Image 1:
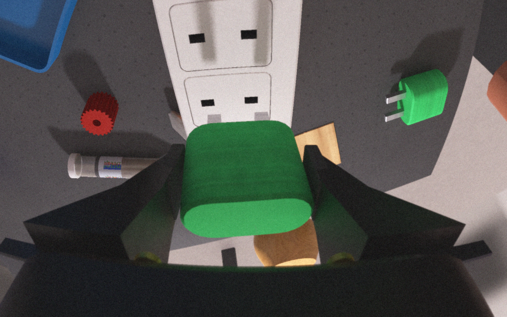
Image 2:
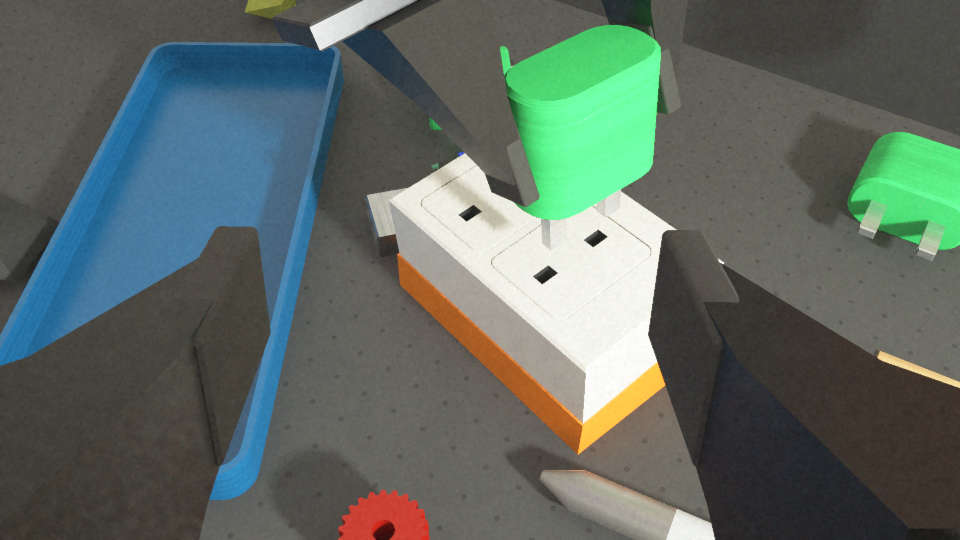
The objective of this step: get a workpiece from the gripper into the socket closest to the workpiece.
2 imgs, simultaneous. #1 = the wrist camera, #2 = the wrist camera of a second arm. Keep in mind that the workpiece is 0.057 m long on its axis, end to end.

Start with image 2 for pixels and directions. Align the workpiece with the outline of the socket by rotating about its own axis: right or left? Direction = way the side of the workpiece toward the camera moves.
Right
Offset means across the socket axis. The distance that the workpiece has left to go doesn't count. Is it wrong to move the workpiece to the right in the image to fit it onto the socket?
Yes
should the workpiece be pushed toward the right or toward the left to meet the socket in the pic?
toward the left
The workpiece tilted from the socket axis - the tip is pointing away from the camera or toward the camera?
Toward
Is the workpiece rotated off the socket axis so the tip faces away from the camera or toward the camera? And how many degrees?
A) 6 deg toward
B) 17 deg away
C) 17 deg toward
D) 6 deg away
A
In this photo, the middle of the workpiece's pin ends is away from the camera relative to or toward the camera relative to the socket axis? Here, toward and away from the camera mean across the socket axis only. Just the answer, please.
Away
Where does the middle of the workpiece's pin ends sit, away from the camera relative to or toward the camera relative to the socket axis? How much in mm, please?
Away, 2.7 mm
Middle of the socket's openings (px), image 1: (229, 101)
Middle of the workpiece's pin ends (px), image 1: (237, 115)
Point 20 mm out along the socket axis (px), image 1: (229, 129)
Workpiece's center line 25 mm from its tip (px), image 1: (241, 152)
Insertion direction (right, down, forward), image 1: [-0.05, -0.78, 0.62]
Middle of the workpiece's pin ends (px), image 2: (581, 226)
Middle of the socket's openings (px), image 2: (571, 256)
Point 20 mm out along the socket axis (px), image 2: (572, 212)
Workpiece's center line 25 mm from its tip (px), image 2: (581, 161)
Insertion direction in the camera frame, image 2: [0.06, 0.64, 0.76]
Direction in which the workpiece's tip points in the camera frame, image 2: [0.09, 0.71, 0.69]
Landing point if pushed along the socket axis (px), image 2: (580, 250)
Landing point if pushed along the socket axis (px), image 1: (237, 101)
